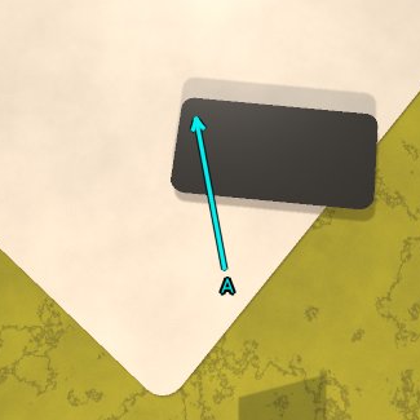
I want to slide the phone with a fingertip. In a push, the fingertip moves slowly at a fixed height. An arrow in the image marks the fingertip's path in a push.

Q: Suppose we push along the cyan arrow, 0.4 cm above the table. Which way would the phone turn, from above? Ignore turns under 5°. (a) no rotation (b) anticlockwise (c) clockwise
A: c
